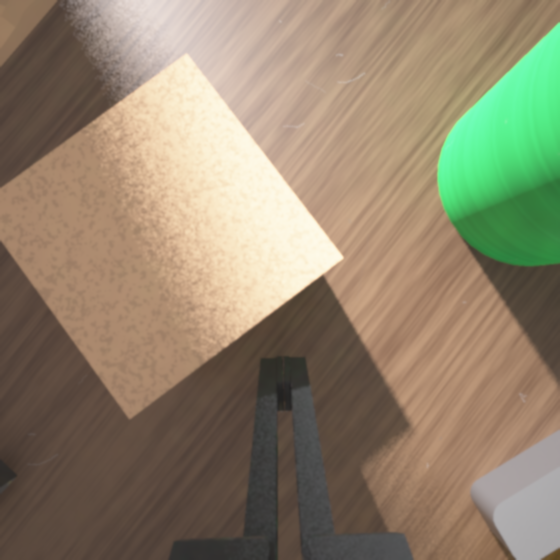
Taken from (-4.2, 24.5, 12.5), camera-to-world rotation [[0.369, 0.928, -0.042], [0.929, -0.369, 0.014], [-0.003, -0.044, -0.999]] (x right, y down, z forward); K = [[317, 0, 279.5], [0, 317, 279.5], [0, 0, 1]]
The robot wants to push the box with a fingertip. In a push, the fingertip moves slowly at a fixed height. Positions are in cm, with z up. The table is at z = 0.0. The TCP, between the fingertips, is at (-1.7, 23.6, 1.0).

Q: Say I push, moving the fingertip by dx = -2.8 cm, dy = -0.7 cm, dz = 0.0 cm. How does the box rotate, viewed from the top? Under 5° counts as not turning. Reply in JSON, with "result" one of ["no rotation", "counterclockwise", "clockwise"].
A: {"result": "no rotation"}
